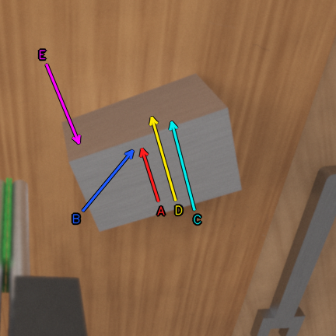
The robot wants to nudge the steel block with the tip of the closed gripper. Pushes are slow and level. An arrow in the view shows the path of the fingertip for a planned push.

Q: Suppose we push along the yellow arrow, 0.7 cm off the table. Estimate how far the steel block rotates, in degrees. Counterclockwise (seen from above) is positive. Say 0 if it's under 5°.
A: 31
